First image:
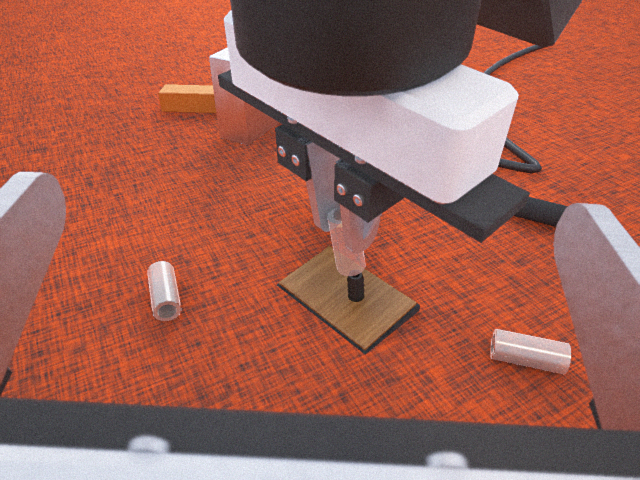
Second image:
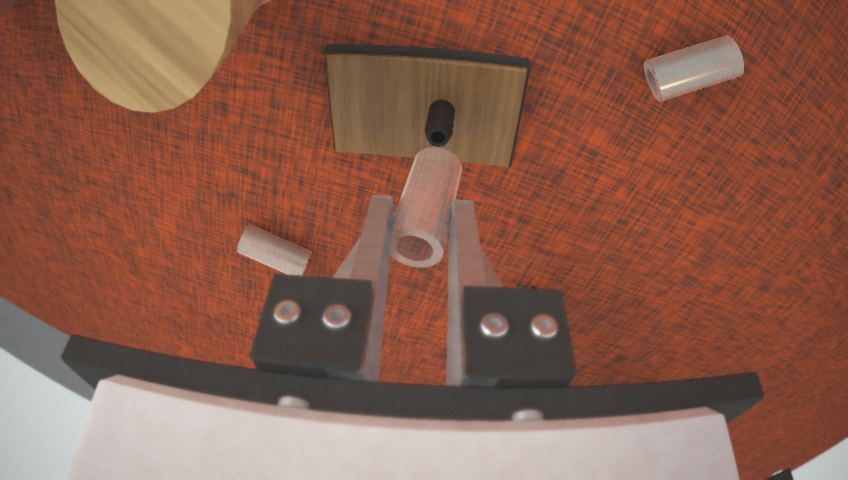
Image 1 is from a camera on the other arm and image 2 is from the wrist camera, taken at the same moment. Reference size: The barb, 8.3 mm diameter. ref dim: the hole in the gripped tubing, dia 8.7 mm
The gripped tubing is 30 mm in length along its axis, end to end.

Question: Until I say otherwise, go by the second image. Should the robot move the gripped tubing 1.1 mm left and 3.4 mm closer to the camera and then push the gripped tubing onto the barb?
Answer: No. Swing the gripped tubing's back end 5 degrees right, pivoting on its leading end. Then make that move, and slide it straight on.
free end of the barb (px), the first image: (355, 274)
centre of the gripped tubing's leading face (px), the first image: (351, 266)
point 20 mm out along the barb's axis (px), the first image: (354, 243)
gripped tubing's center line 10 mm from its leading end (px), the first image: (348, 250)
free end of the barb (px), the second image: (437, 137)
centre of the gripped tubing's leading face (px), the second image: (437, 166)
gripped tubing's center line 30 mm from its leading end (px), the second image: (414, 248)
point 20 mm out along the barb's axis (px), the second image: (431, 182)
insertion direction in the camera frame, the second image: [0.11, -0.73, 0.67]
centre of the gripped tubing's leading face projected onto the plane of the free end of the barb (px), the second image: (440, 147)
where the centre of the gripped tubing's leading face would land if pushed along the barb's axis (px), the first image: (351, 279)
